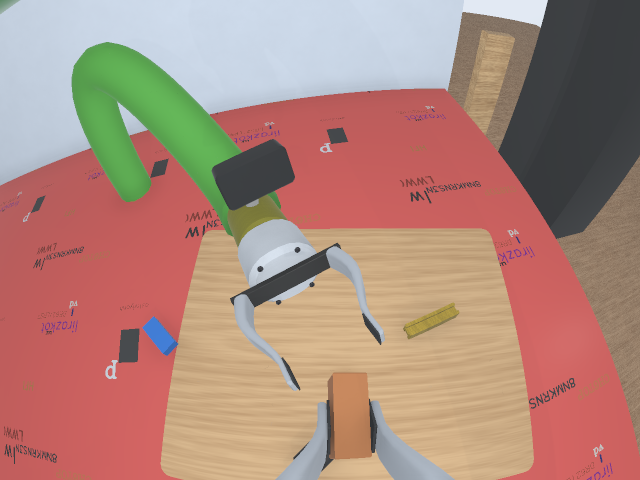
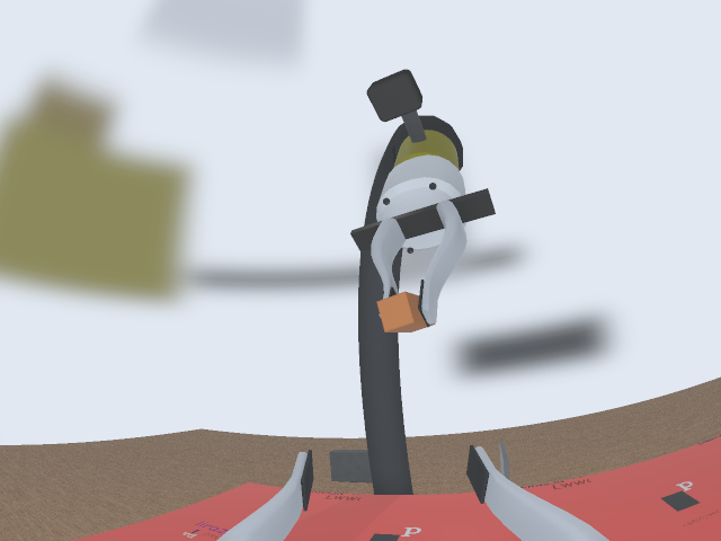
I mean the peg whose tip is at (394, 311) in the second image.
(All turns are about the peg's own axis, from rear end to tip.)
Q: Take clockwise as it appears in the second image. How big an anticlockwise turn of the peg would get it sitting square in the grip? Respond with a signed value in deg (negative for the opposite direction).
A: -7.0

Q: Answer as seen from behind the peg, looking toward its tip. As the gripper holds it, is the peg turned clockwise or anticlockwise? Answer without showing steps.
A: clockwise
